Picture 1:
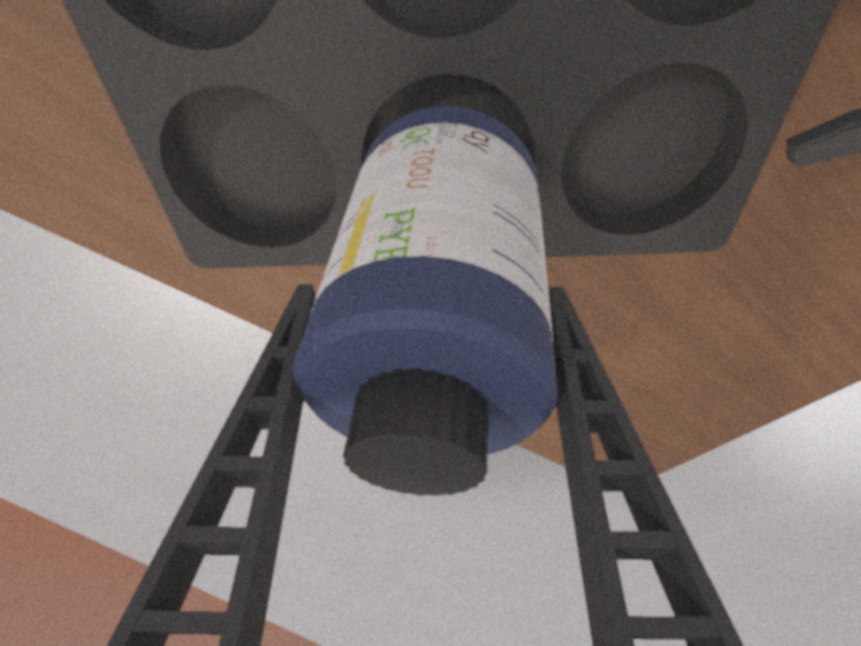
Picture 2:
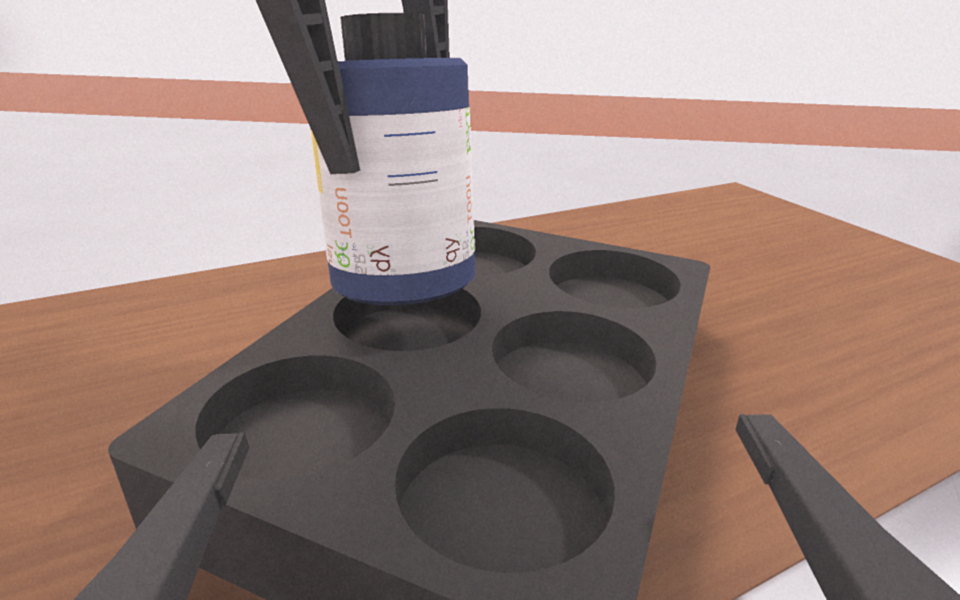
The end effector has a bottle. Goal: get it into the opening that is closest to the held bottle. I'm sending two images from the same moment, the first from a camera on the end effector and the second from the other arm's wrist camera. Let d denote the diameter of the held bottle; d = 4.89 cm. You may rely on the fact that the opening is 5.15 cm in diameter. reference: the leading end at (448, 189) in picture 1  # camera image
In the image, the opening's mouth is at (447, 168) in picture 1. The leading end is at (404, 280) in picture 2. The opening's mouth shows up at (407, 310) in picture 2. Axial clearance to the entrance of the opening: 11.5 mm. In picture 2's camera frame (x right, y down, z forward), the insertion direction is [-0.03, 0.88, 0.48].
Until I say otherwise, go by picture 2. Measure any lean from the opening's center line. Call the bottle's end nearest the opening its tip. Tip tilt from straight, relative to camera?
8° toward the camera.
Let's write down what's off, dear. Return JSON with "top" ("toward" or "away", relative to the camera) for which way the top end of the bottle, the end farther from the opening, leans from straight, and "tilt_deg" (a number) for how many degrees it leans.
{"top": "away", "tilt_deg": 8}
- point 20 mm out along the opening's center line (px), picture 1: (449, 201)
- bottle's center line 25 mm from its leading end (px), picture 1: (441, 247)
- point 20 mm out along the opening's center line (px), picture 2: (406, 258)
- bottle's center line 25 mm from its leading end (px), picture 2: (398, 208)
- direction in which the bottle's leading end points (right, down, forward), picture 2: [0.03, 0.93, 0.36]
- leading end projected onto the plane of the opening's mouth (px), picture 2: (405, 309)
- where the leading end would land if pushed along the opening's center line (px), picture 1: (447, 171)
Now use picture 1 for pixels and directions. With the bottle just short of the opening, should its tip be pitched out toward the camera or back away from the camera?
Back away from the camera
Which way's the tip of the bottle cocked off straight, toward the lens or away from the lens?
Toward
